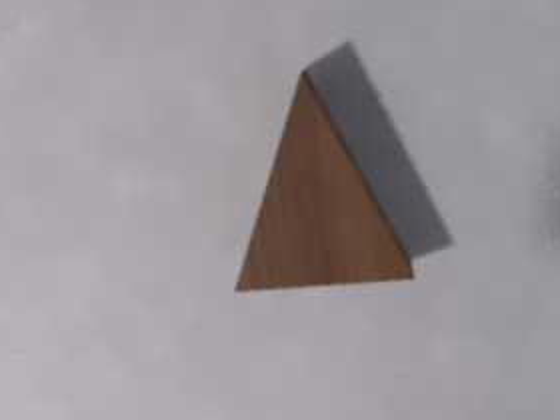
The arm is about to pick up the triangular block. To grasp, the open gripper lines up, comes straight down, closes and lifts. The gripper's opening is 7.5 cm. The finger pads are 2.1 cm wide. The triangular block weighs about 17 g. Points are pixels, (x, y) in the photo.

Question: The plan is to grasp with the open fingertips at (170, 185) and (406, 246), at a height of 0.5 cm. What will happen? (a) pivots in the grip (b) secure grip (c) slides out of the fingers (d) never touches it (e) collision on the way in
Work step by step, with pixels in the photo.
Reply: Way in: a finger hits the triangular block at (408, 267).
Answer: e
